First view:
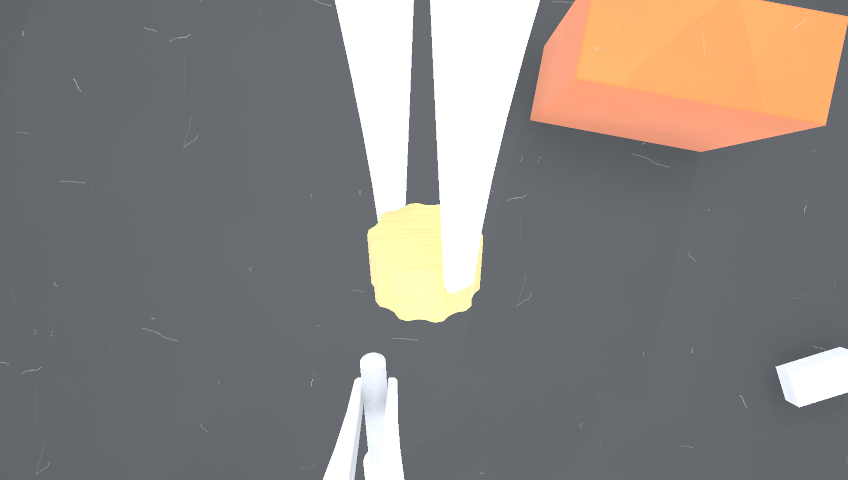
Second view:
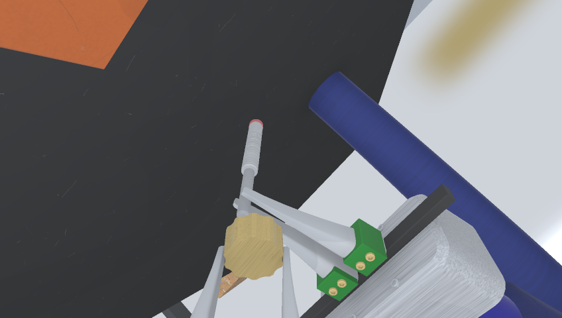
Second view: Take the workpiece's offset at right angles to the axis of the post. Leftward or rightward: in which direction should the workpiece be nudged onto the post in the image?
Leftward
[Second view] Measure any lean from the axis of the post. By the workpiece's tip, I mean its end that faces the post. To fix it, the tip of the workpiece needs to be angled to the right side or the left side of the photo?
It needs to be angled to the right side.
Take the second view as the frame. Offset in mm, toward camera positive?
11.9 mm
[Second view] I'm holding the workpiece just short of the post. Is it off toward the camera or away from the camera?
It's off toward the camera.
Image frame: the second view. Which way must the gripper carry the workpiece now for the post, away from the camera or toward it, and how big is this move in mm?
Away from the camera, 11.9 mm.
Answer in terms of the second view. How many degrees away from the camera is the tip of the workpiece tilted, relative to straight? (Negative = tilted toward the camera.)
-2°
